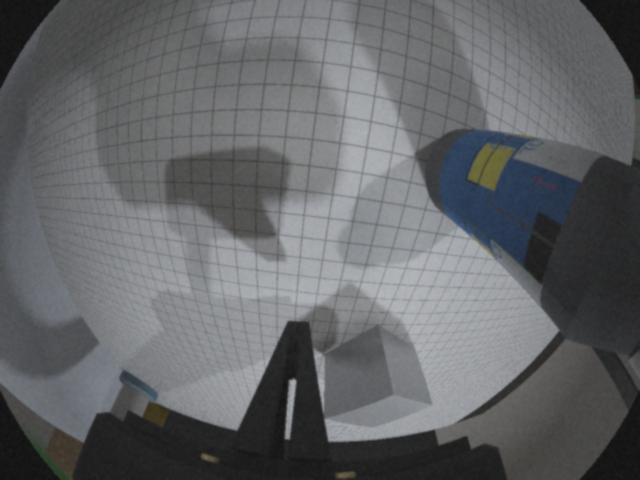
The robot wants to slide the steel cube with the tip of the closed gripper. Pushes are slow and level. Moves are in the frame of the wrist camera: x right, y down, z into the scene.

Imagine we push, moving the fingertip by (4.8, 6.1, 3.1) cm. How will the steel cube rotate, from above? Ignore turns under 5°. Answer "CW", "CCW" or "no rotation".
no rotation
